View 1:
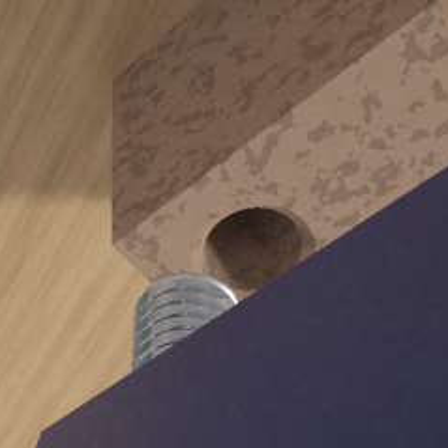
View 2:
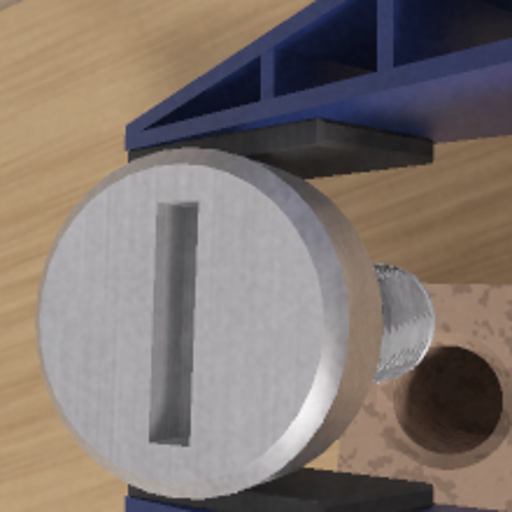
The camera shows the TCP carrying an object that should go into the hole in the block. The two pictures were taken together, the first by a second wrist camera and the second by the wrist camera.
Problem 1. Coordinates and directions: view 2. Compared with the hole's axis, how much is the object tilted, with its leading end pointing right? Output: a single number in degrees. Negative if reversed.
4
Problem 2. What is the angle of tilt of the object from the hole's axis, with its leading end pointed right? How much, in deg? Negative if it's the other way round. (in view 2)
4
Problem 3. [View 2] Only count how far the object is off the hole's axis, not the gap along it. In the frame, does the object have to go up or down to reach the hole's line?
It has to go down in the frame.
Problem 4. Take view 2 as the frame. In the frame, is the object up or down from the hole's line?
It's up from the line in the frame.
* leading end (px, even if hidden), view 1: [187, 311]
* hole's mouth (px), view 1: [253, 258]
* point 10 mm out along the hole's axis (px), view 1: [258, 299]
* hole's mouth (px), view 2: [444, 400]
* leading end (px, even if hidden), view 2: [379, 321]
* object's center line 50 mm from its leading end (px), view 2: [221, 323]
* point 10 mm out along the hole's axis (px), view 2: [431, 405]
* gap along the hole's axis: 18.5 mm
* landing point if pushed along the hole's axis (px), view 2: [407, 322]
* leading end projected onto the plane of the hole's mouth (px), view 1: [182, 233]
